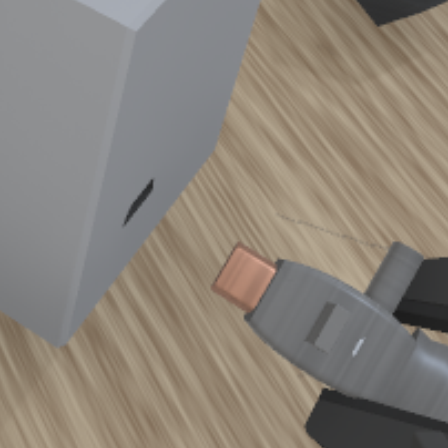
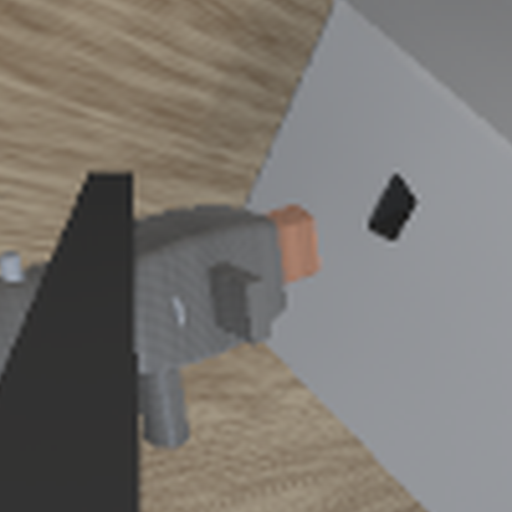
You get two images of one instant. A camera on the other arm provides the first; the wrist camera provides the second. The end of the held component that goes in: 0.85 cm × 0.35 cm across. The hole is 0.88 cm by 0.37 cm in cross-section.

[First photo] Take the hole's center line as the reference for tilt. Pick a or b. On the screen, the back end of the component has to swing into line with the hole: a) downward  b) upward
b

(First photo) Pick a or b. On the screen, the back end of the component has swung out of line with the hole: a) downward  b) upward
a

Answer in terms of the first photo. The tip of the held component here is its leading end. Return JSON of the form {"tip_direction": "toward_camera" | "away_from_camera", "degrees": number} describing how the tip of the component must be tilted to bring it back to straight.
{"tip_direction": "away_from_camera", "degrees": 13}

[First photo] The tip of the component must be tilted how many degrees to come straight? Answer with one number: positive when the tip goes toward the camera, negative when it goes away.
-13°

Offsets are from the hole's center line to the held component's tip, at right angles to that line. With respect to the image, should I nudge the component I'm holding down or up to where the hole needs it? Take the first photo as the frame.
up

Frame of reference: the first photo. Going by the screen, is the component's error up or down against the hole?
The error is down on the screen.
